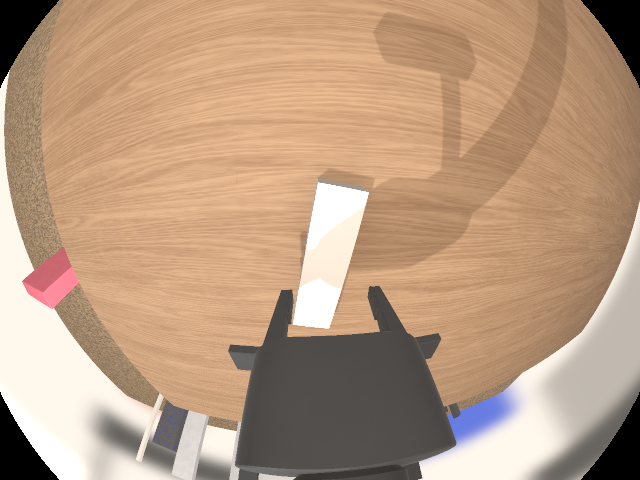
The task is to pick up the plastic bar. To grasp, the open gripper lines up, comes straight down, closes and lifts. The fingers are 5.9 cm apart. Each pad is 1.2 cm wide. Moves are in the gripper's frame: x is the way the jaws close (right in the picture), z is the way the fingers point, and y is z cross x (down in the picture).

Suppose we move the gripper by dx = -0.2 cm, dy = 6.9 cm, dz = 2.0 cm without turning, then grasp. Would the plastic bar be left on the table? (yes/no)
yes
